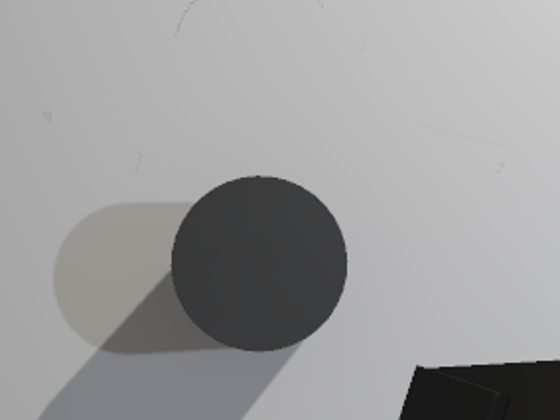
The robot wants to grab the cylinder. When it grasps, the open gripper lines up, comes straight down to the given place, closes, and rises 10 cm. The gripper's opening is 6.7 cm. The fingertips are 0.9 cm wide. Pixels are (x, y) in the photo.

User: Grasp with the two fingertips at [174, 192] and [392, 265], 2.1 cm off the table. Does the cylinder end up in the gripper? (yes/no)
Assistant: yes
